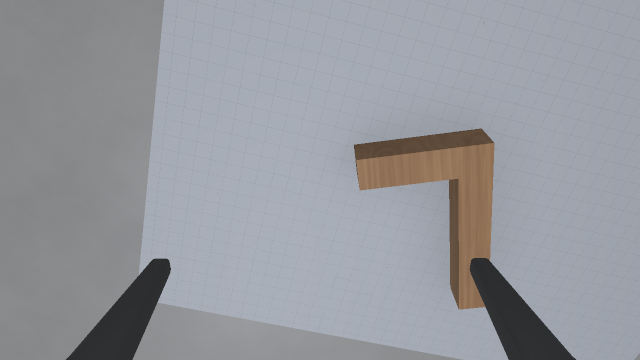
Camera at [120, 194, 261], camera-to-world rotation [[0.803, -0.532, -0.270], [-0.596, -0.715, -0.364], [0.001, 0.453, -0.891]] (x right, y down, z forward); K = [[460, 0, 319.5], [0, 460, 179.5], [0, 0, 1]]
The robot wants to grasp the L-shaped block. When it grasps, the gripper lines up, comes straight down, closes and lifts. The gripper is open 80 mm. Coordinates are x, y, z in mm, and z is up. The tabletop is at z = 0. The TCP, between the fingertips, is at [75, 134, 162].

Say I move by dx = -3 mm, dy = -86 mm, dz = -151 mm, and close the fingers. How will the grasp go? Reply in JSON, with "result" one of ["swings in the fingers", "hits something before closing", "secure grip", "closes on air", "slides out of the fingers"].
{"result": "hits something before closing"}

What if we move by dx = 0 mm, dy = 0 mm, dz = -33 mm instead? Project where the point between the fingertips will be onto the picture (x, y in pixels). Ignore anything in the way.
[320, 202]

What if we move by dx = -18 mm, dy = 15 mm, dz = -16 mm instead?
[241, 229]

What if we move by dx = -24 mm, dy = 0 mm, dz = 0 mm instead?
[251, 306]

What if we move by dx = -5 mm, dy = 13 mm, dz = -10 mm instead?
[277, 219]

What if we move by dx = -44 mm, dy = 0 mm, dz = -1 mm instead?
[201, 333]

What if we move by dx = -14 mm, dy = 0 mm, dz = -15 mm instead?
[283, 256]

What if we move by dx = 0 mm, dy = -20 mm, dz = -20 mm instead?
[358, 268]

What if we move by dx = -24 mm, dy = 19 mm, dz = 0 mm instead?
[206, 262]
